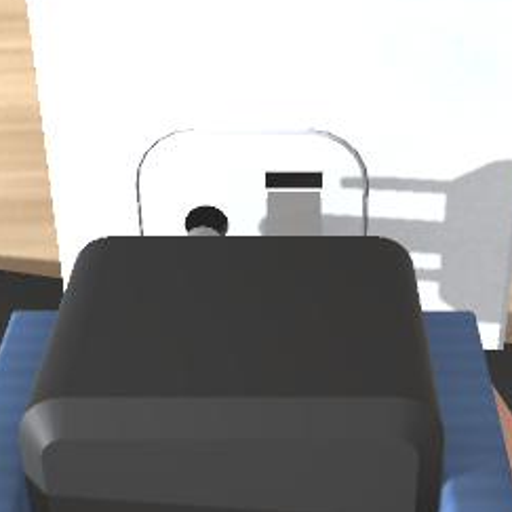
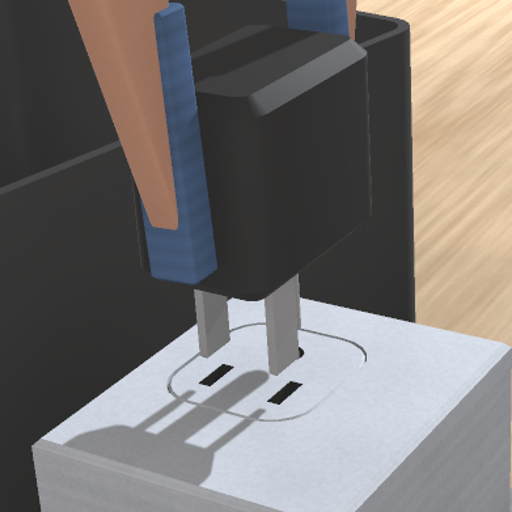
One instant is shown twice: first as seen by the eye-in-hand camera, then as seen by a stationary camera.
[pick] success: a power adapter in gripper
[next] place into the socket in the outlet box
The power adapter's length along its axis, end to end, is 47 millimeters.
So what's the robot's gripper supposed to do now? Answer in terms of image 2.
It's lined up and straight, so push it straight in.
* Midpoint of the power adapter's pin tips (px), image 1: (252, 241)
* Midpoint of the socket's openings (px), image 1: (253, 224)
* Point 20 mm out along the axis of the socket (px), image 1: (247, 314)
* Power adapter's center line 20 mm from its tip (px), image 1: (245, 337)
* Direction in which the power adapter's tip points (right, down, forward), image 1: [0.00, -0.50, 0.86]
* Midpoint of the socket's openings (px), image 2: (267, 369)
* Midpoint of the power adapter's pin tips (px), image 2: (267, 344)
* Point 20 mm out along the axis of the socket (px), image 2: (260, 254)
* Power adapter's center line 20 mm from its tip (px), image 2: (259, 228)
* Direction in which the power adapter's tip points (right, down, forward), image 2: [0.04, 0.90, 0.44]
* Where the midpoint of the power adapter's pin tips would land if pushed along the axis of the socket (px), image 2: (268, 369)
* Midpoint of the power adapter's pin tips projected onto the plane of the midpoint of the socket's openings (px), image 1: (253, 223)
